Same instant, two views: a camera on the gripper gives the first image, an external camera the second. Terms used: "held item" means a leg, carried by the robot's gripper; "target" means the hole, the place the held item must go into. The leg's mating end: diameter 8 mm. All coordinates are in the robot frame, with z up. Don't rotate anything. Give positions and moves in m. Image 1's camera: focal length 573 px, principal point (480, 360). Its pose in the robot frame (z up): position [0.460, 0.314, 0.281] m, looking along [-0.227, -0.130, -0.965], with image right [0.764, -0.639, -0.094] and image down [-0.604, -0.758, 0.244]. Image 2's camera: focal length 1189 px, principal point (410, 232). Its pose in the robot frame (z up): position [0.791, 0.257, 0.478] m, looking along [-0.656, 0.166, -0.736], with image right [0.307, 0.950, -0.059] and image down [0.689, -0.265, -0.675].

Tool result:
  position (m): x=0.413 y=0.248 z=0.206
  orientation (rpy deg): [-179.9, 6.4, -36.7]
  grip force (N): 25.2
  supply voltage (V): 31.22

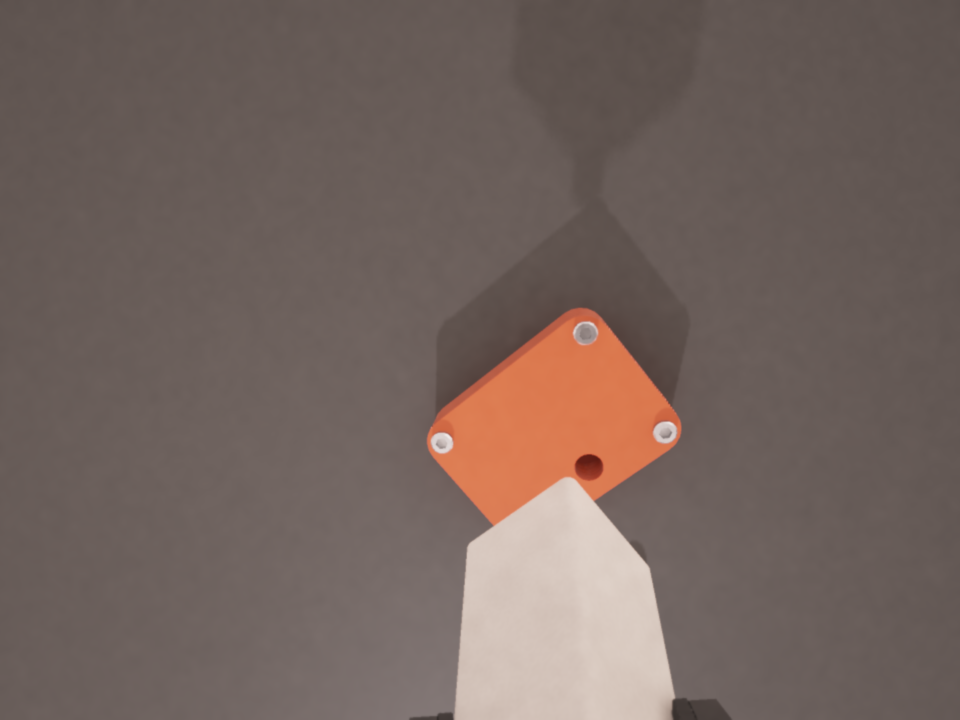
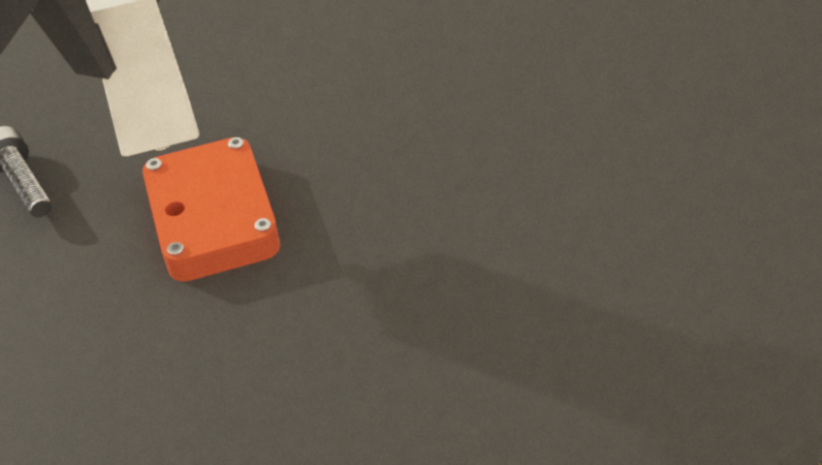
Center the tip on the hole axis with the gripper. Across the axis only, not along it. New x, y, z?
x=0.425 y=0.246 z=0.206
